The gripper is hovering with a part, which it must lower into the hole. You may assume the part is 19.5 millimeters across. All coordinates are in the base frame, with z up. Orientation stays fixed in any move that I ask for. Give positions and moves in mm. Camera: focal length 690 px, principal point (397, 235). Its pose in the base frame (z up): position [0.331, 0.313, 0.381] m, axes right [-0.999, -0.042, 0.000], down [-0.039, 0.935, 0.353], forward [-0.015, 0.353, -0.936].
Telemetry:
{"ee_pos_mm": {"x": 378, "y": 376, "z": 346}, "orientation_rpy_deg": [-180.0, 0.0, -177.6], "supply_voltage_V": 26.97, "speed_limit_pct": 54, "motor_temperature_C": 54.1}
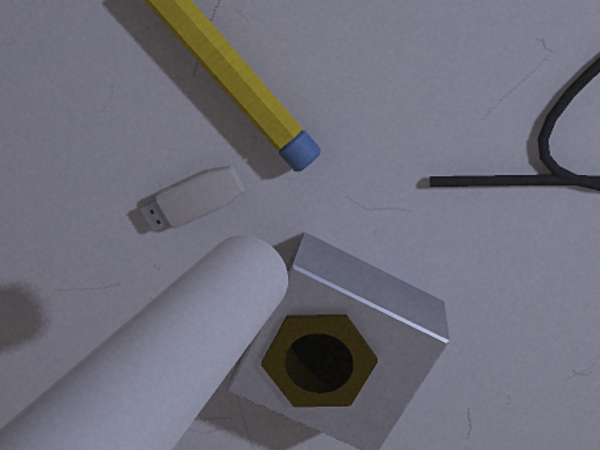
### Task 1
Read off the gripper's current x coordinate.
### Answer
378

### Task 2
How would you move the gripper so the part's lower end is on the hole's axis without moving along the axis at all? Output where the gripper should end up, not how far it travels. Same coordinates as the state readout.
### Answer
{"x": 365, "y": 418, "z": 346}

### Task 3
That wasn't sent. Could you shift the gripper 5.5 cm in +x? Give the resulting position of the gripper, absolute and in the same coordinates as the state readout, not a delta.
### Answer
{"x": 433, "y": 376, "z": 346}

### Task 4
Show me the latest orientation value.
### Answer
[-180.0, 0.0, -177.6]
